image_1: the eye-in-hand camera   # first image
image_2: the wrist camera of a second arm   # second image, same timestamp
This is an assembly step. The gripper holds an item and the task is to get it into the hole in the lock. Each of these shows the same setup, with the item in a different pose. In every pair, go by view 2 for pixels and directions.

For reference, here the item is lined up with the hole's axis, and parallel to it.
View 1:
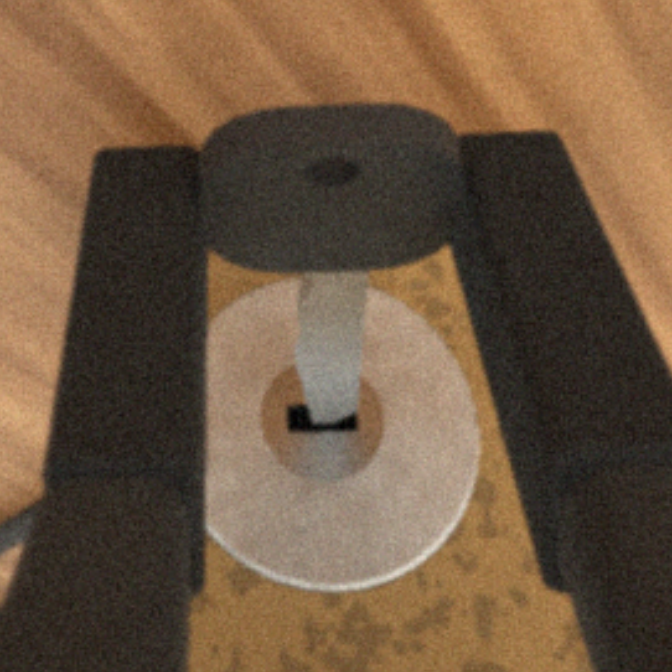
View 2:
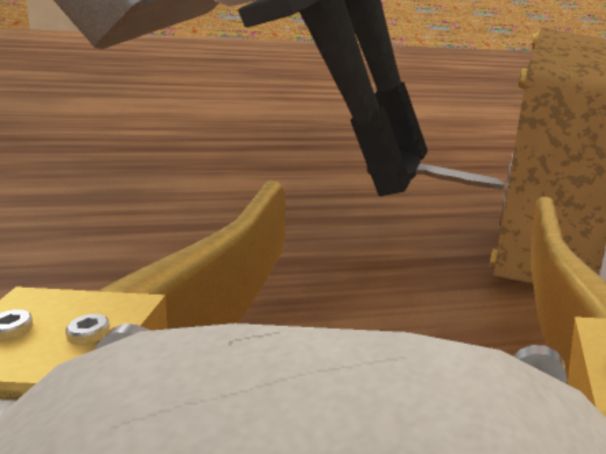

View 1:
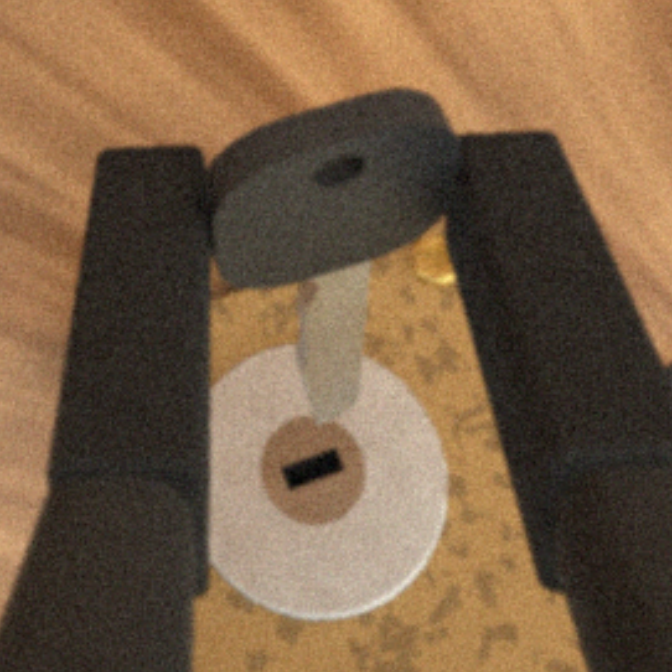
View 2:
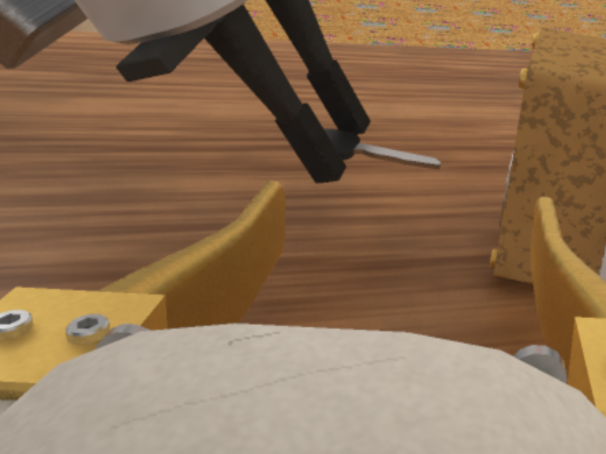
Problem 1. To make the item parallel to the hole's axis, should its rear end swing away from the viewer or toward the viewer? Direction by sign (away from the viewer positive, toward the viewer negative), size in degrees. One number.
-1.0
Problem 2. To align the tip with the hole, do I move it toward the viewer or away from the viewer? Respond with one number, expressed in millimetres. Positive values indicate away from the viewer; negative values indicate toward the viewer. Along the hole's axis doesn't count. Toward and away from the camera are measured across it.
1.5
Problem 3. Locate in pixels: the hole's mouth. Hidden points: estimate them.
[507, 186]

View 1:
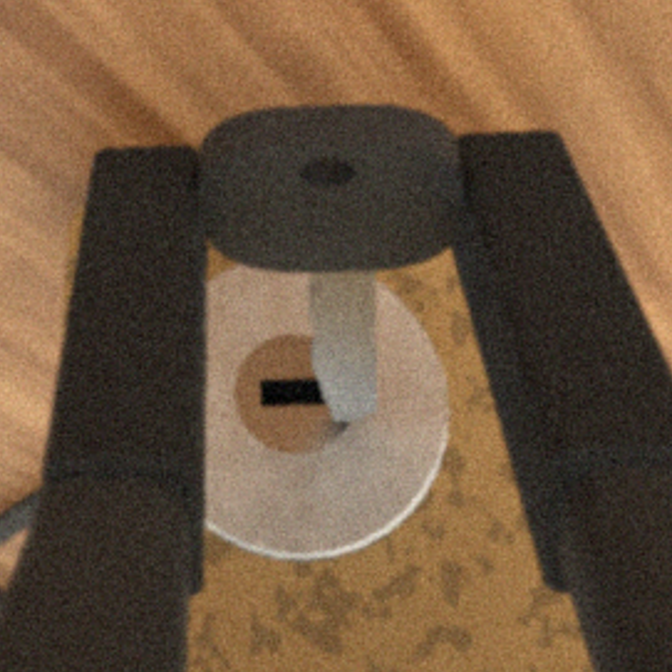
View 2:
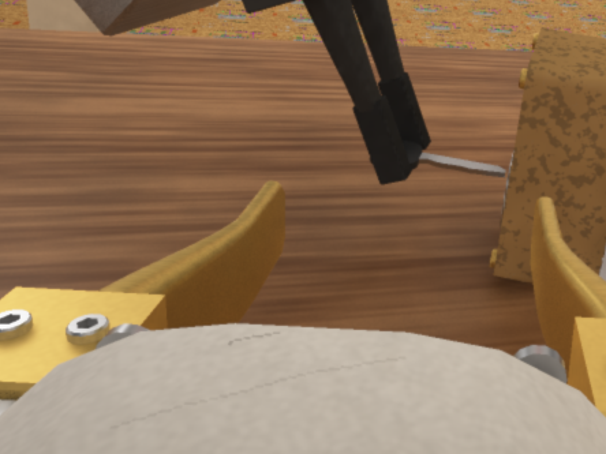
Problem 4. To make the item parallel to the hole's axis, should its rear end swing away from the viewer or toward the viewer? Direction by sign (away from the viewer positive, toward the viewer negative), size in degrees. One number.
1.3
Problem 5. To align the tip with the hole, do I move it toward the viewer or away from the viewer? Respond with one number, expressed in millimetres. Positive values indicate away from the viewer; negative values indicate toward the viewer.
-3.0
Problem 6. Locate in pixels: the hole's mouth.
[507, 186]

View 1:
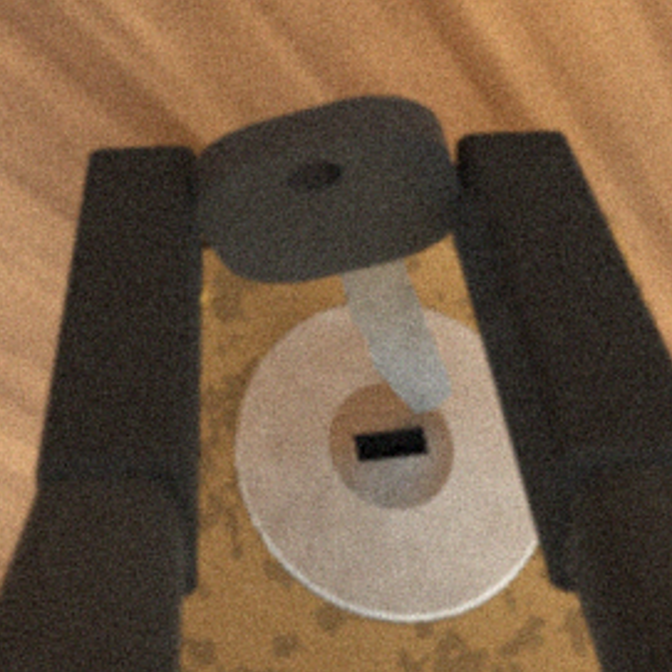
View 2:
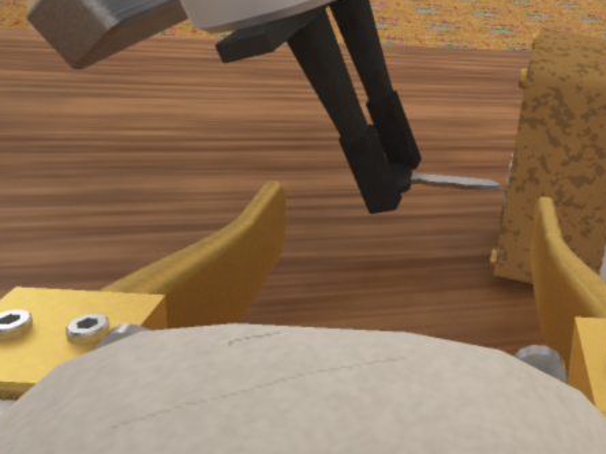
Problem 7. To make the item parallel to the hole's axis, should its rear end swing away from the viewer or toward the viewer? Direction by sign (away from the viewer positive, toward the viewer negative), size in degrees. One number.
12.0
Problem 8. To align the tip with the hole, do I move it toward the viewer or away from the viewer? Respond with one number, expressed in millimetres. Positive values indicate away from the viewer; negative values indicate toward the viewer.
-4.3
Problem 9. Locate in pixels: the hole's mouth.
[507, 186]

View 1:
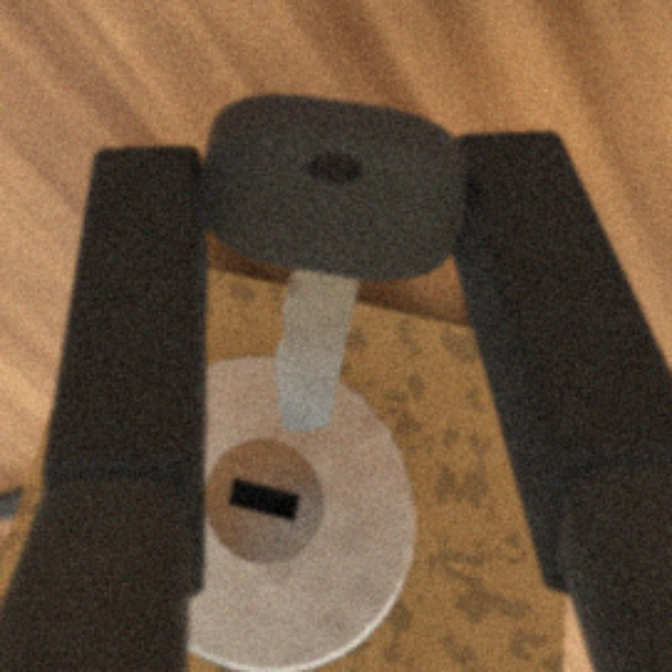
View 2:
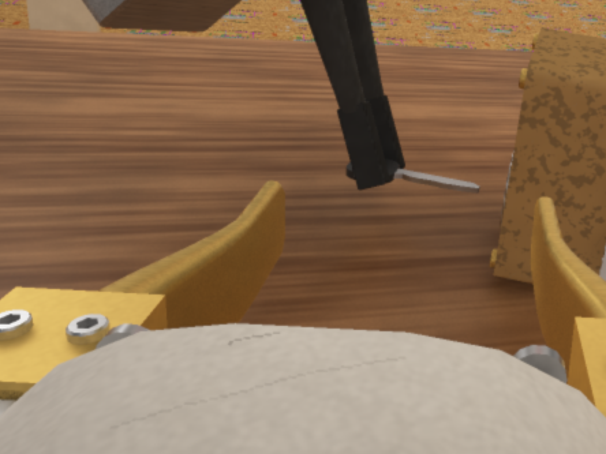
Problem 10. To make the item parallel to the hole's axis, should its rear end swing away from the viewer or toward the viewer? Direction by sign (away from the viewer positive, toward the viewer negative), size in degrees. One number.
-3.0
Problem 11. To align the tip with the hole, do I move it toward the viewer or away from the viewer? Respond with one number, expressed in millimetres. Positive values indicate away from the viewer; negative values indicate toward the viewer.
-4.2
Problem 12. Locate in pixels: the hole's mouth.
[507, 186]

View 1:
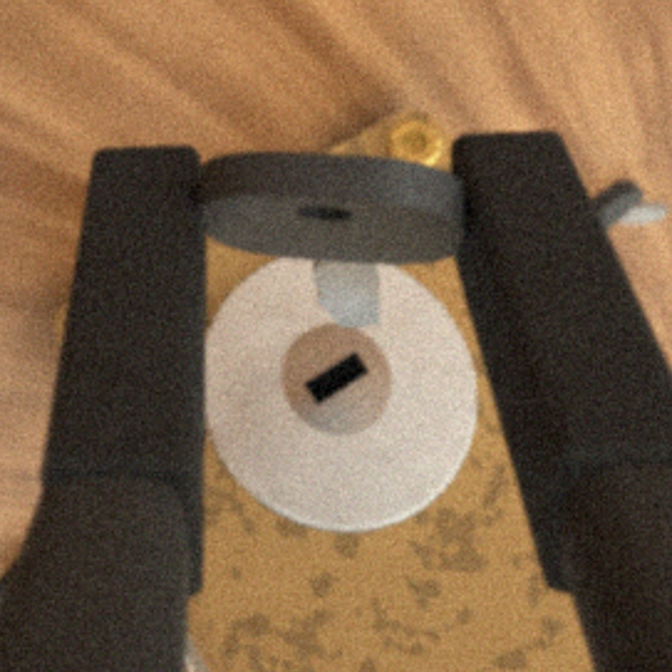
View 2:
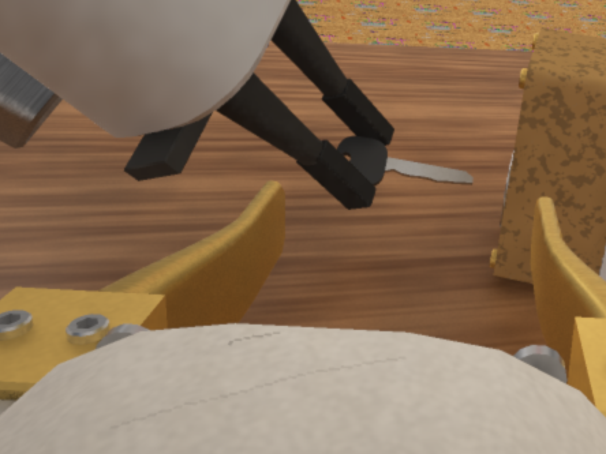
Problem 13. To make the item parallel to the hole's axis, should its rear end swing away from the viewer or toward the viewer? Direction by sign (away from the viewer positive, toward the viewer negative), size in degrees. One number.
12.7
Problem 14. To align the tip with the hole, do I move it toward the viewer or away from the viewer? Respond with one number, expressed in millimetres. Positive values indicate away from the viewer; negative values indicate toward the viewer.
-1.9
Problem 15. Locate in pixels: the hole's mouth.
[507, 186]
